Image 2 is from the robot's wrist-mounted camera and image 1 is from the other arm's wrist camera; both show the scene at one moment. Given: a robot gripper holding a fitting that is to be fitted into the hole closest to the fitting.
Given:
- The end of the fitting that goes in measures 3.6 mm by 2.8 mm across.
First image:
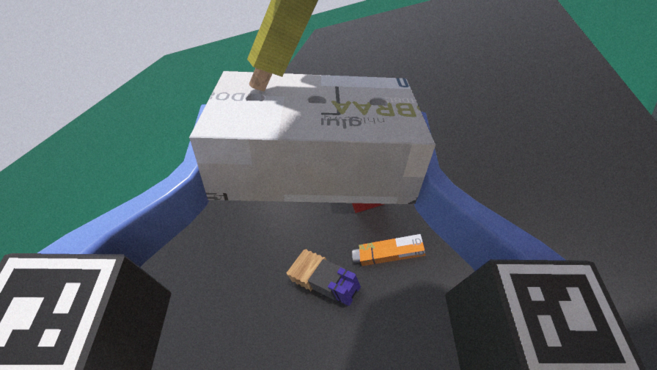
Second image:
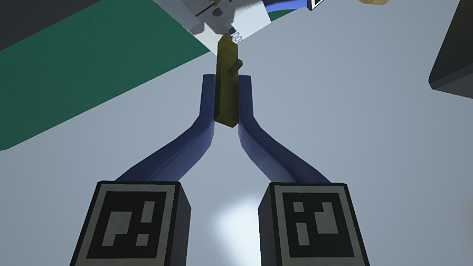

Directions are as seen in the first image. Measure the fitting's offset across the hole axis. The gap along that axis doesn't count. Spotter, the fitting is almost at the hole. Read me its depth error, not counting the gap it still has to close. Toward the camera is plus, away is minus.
-2 mm
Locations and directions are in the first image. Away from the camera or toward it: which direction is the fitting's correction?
Toward the camera.
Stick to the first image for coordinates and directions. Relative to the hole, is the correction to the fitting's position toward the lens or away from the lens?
Toward the lens
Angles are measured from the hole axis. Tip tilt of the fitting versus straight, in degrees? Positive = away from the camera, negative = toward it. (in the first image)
-5°
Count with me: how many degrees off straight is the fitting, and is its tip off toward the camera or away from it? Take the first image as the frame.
5 degrees, toward the camera.
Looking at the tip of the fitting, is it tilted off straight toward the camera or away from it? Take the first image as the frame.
Toward
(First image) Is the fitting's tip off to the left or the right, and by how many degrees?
The left, 28°
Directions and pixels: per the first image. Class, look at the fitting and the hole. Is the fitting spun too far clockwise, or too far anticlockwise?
anticlockwise
